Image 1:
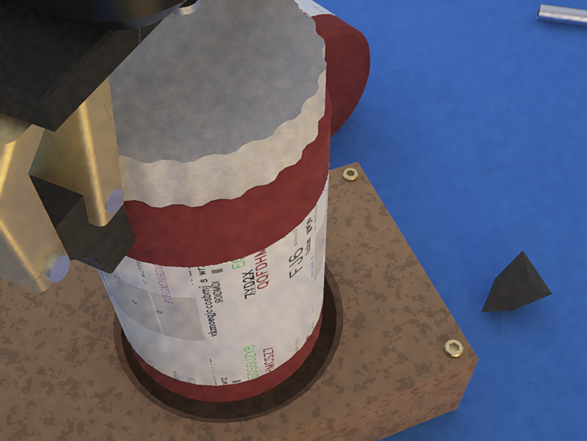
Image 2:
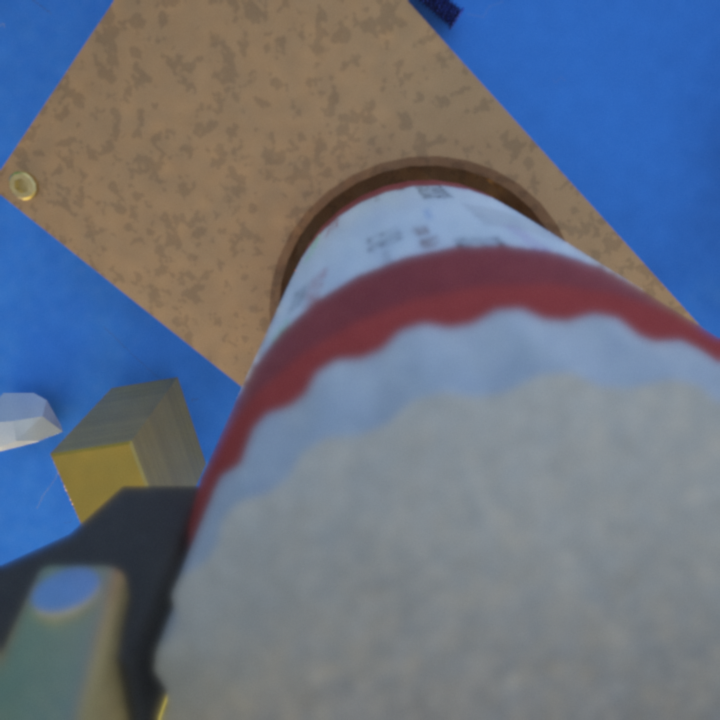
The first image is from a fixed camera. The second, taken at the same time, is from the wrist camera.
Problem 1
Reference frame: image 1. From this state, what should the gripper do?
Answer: It's lined up and straight, so guide it straight in.
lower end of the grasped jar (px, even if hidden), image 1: (225, 312)
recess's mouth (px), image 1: (228, 312)
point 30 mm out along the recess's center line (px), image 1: (219, 256)
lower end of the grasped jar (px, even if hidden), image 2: (420, 314)
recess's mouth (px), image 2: (422, 317)
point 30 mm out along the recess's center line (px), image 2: (437, 368)
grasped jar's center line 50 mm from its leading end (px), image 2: (448, 416)
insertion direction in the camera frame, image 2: [0.01, -0.38, 0.93]
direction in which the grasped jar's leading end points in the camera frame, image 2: [0.01, -0.38, 0.92]
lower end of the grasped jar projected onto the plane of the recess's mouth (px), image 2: (420, 314)
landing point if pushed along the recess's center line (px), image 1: (225, 312)
